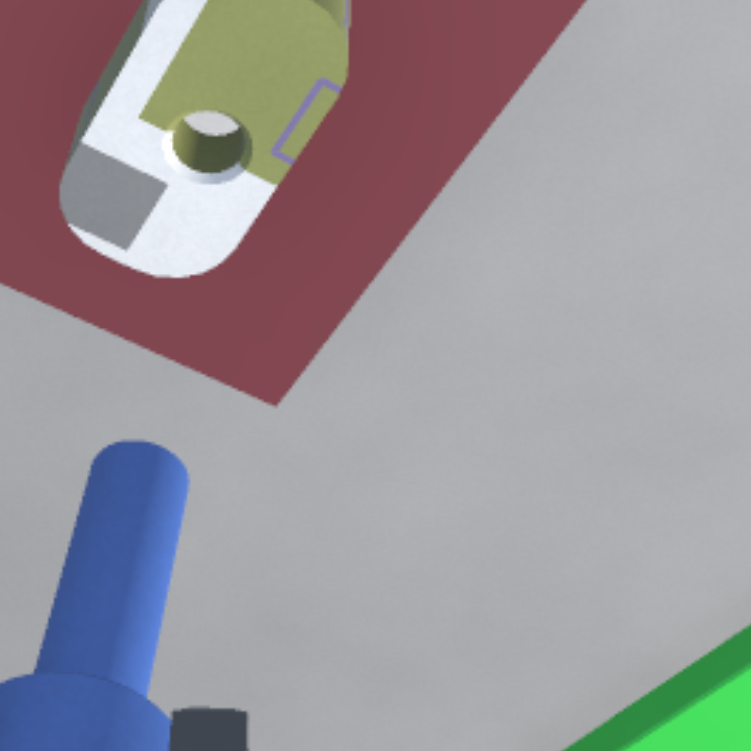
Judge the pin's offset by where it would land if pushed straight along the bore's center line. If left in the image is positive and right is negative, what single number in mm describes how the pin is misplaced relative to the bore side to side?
+1.5 mm
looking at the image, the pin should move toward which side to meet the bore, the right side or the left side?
the right side
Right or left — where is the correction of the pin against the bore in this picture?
Right
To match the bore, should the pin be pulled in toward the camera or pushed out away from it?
Pushed out
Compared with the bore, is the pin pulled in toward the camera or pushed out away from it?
Pulled in
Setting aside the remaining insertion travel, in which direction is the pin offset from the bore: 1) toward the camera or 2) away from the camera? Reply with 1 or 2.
1
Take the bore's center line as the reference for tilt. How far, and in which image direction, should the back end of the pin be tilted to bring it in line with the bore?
3° to the right
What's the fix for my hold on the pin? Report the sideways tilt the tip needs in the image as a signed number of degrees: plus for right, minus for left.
-3°
